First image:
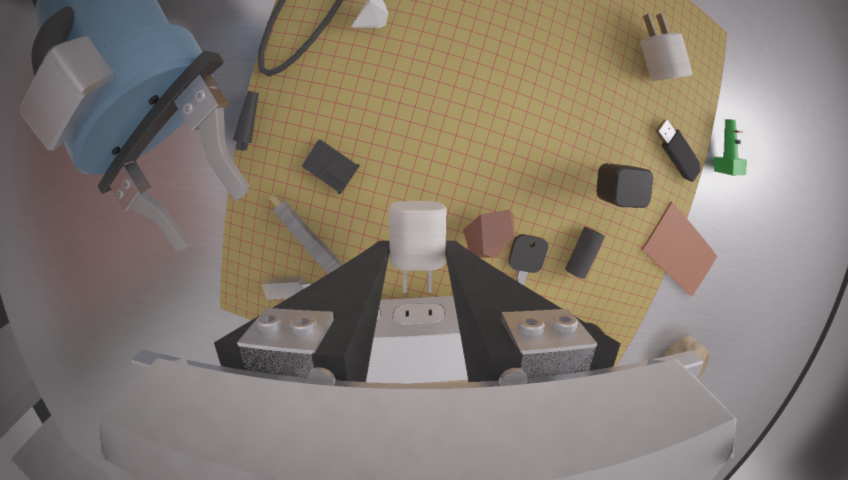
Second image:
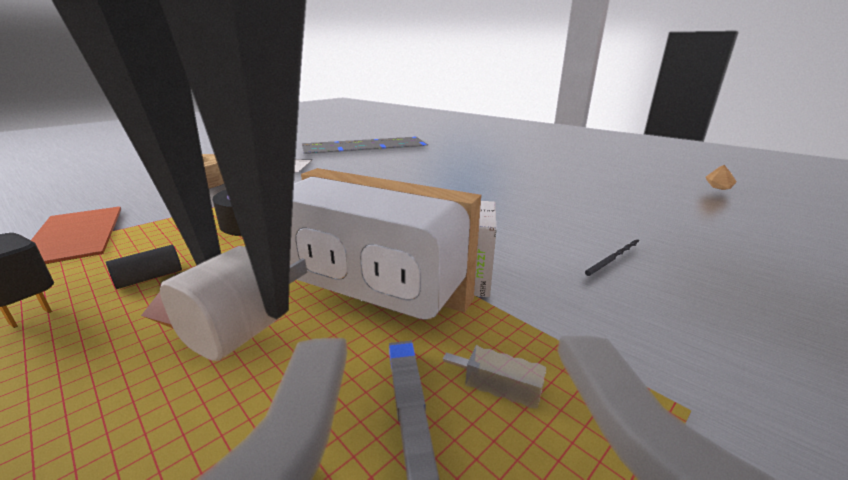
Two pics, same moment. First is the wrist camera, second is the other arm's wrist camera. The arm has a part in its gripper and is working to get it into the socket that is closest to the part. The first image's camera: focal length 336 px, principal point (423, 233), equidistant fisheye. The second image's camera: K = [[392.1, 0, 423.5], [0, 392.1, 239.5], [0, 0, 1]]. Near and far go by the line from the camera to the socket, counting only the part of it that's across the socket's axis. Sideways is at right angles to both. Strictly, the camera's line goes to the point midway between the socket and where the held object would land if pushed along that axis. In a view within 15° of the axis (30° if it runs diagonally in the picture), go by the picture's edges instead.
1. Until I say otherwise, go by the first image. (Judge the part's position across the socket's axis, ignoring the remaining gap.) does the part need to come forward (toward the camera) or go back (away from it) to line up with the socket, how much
back, 4.0 mm
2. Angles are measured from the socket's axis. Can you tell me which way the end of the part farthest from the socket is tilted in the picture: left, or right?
Right
